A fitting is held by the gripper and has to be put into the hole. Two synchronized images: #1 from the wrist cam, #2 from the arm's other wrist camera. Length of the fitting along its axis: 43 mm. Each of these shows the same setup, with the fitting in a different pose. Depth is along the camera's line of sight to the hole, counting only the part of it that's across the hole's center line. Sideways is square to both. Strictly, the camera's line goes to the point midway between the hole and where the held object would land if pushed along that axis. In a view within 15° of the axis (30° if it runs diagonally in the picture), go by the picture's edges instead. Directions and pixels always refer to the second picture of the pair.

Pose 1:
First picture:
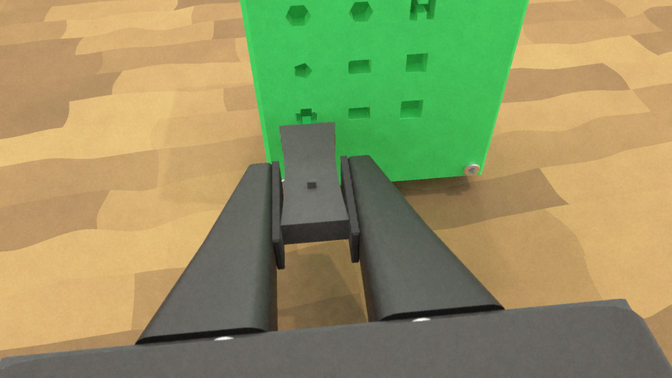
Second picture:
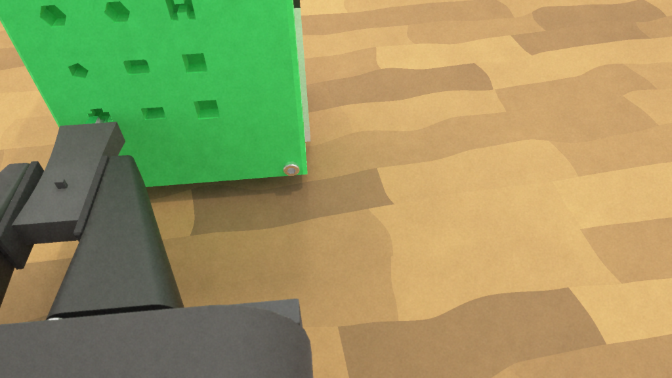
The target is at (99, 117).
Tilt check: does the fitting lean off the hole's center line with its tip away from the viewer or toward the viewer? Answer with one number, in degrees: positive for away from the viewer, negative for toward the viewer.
0
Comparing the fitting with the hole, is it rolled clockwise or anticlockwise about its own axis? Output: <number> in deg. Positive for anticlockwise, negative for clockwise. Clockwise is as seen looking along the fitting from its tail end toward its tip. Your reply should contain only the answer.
0
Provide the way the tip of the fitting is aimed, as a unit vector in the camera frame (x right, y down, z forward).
[-0.09, -0.71, 0.69]
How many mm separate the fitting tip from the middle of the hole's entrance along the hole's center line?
2.8 mm

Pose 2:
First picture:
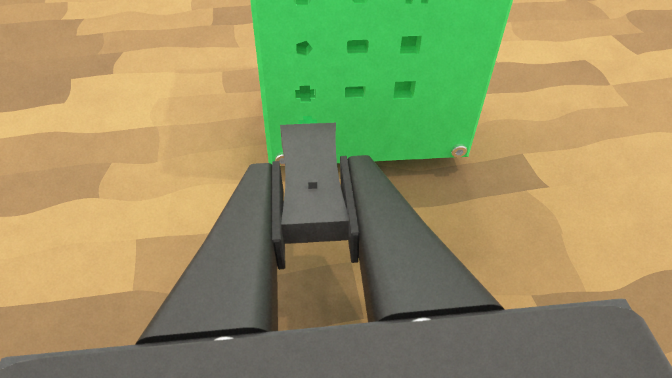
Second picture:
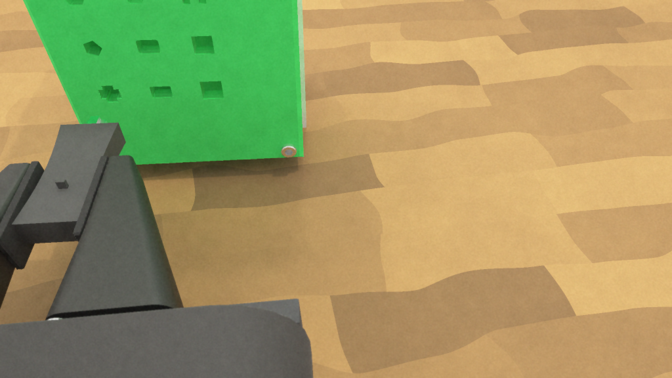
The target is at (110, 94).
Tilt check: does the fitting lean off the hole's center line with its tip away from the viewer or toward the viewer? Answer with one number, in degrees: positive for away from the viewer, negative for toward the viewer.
0
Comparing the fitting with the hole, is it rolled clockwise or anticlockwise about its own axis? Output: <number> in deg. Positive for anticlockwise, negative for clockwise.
0
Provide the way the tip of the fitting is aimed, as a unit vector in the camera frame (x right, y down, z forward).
[-0.09, -0.72, 0.69]
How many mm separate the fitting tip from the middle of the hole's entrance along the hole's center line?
15.1 mm

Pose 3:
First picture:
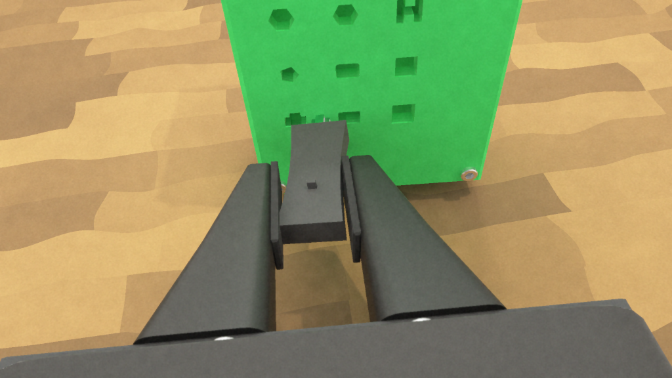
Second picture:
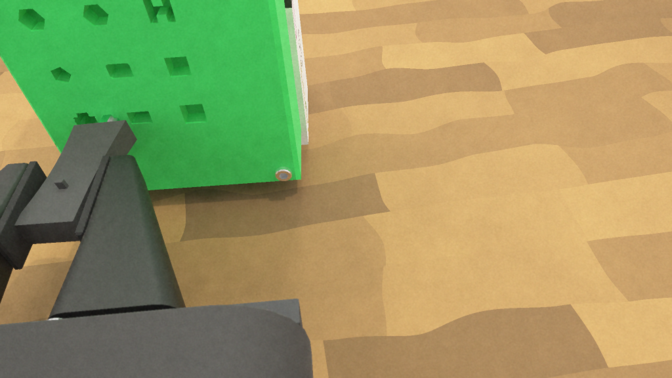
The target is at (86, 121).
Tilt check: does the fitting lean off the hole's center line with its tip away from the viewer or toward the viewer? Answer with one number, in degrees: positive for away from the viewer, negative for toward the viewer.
-3
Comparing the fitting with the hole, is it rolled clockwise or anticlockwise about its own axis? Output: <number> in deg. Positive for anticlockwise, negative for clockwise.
6
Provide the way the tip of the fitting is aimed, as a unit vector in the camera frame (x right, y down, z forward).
[0.03, -0.73, 0.68]
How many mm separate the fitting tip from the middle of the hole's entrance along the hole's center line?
0.4 mm

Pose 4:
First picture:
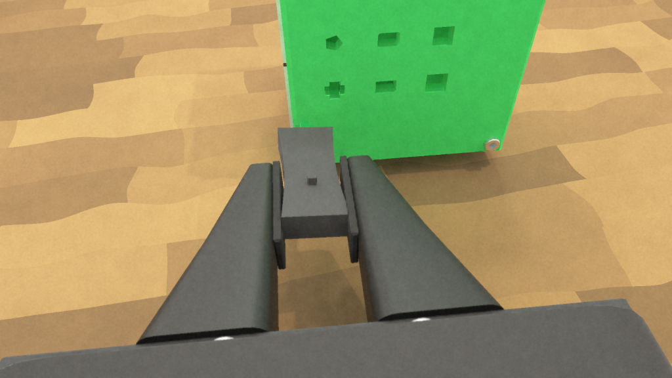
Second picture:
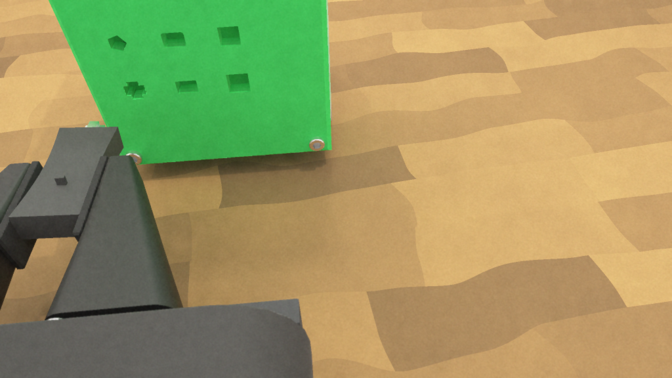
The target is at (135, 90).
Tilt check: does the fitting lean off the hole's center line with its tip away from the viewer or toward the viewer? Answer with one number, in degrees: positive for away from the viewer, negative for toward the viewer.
5
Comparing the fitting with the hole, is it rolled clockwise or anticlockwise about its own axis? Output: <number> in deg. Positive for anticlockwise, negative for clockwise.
-5
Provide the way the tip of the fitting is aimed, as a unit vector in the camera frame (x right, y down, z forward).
[-0.11, -0.65, 0.75]
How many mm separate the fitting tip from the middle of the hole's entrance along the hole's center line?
12.1 mm

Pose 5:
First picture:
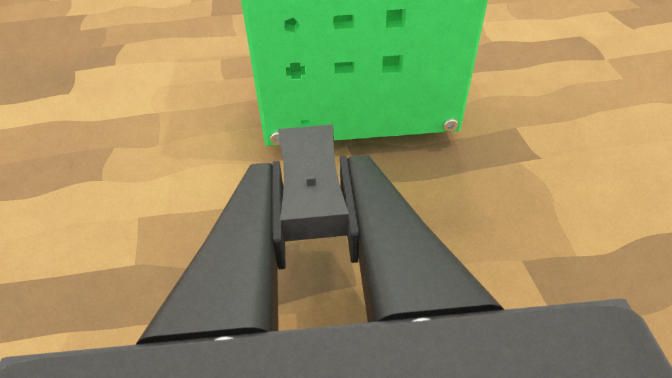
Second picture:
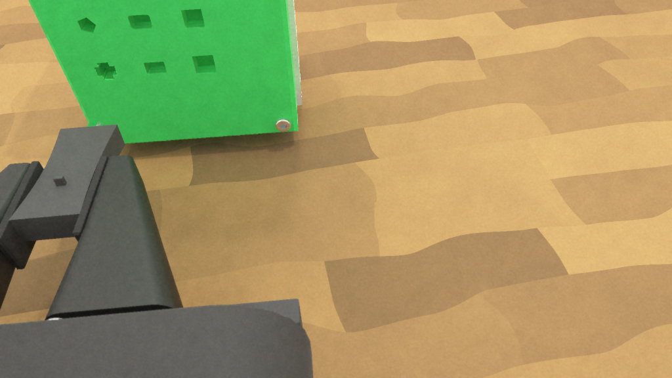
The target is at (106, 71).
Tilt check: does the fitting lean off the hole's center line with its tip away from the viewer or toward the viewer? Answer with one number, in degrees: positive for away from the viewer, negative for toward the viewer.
4
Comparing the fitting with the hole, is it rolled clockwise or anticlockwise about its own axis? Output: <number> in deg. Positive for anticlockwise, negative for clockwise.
0
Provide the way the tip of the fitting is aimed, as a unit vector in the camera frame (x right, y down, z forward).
[-0.10, -0.66, 0.74]
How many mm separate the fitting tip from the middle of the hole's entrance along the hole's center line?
24.7 mm
